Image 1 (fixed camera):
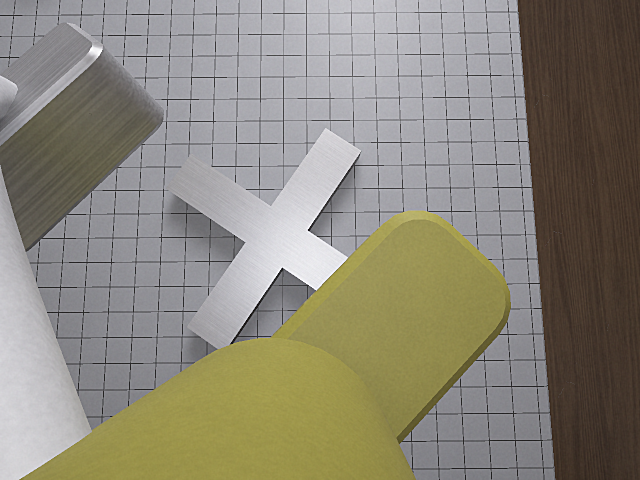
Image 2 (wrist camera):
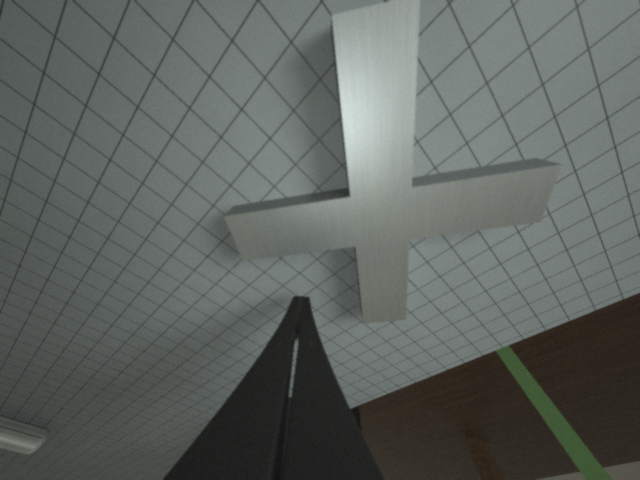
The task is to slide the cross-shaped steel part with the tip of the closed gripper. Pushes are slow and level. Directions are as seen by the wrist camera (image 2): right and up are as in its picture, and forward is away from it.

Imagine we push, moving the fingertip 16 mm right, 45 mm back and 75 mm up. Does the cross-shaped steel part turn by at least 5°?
Yes.

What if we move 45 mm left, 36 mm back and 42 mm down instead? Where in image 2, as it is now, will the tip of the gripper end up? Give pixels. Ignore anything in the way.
(188, 420)

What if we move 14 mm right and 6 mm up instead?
(324, 288)

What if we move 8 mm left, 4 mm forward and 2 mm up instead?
(288, 293)

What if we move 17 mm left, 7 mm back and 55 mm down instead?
(269, 401)

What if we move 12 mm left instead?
(281, 298)

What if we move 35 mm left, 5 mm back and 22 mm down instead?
(238, 339)
